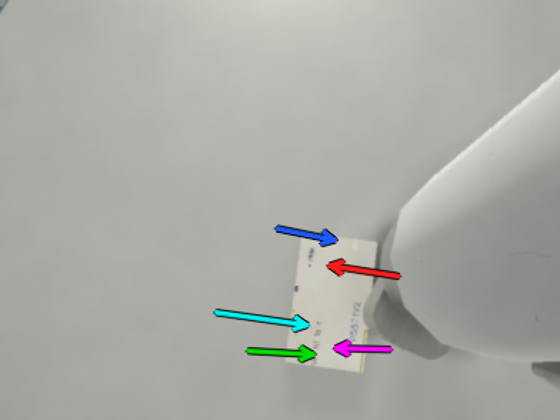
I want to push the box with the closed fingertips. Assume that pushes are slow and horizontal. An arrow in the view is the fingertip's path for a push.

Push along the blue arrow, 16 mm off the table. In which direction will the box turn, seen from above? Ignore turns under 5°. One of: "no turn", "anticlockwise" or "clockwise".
clockwise

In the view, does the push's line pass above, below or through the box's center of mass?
Above it

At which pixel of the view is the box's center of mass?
[331, 300]

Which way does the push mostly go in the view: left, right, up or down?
right

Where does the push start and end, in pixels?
From [277, 228] to [334, 240]
